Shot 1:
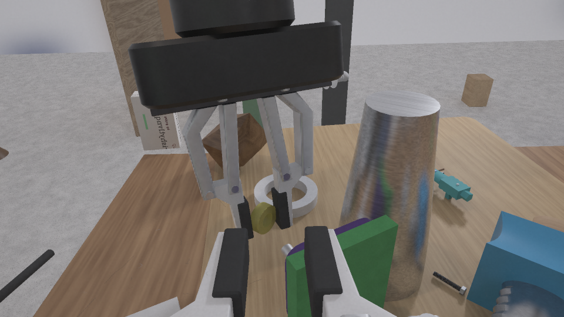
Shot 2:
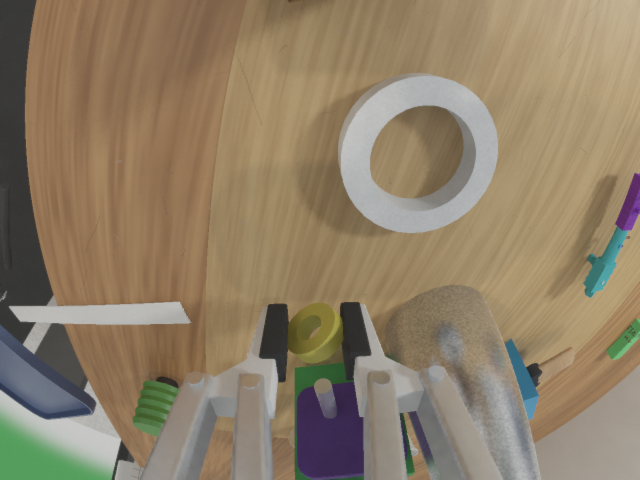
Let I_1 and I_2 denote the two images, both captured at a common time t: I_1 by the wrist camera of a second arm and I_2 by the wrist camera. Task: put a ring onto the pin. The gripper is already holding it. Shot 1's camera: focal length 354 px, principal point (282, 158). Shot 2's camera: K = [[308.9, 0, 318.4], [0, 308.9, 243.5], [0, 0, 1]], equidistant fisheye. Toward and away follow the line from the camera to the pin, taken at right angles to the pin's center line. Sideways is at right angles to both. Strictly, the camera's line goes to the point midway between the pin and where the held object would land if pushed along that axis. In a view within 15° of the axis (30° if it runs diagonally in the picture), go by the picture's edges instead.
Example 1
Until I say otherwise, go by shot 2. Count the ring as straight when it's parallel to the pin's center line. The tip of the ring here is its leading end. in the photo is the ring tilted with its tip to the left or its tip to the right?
right
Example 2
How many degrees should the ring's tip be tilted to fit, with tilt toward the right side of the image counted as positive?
-24°
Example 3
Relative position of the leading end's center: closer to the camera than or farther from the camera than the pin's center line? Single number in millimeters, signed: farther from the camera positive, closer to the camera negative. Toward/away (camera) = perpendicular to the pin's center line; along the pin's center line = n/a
2.0
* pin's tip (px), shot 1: (286, 249)
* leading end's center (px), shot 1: (267, 220)
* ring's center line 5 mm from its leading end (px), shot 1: (261, 217)
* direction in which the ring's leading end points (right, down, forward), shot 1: [0.80, 0.28, -0.53]
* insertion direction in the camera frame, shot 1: [0.48, 0.43, -0.76]
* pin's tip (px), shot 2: (322, 385)
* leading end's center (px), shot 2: (320, 337)
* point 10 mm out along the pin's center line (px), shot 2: (319, 374)
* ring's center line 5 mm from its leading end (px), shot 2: (312, 330)
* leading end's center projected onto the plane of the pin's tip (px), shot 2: (330, 379)
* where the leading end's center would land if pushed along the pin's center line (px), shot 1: (291, 250)
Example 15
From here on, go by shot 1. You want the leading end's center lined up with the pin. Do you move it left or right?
left
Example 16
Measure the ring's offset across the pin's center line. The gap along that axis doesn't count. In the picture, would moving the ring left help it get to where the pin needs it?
Yes
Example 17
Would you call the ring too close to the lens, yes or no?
No
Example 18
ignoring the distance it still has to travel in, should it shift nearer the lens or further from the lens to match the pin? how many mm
nearer the lens, 3.7 mm
